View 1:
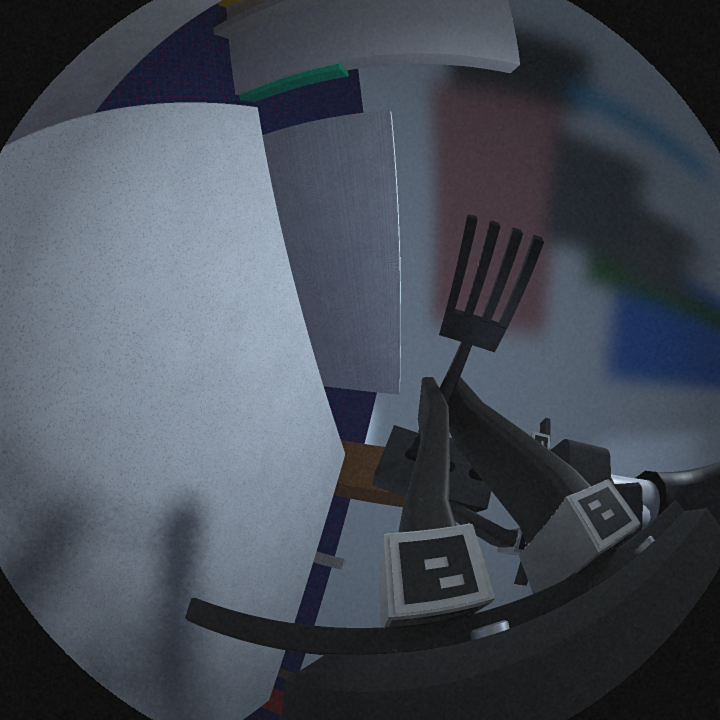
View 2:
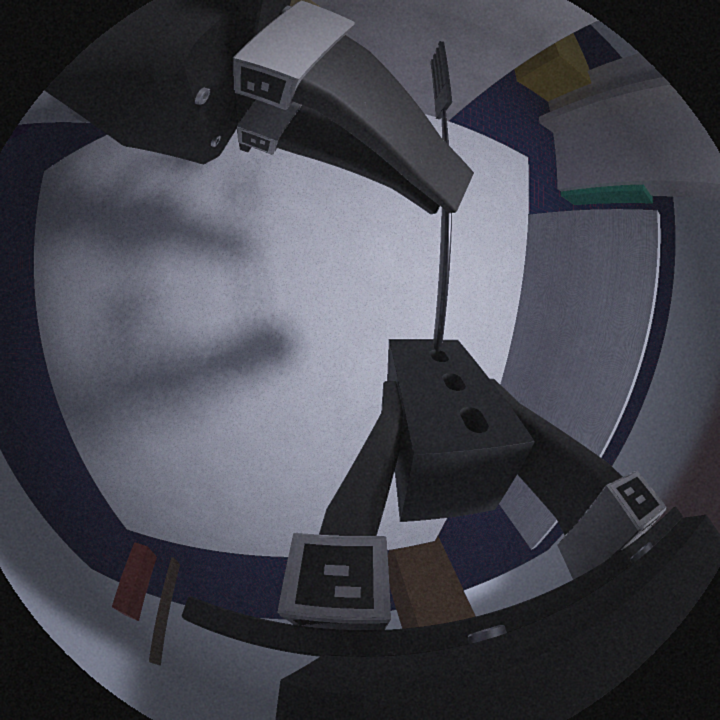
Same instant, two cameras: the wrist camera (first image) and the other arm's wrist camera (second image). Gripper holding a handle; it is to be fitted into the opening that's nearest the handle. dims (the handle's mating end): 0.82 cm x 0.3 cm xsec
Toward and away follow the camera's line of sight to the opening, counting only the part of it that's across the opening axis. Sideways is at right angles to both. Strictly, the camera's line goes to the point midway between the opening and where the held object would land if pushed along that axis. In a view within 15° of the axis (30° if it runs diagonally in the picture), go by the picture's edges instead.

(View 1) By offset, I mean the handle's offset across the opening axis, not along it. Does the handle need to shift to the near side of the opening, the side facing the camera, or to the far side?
far

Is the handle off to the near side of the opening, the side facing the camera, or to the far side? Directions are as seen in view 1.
near

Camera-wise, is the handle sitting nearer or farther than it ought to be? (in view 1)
nearer

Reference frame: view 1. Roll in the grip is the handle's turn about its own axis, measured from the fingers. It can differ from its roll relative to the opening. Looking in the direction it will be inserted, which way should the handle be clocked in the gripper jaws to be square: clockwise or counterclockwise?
Counterclockwise

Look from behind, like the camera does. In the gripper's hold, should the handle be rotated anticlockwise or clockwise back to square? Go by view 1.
It should be rotated anticlockwise by 23 degrees.
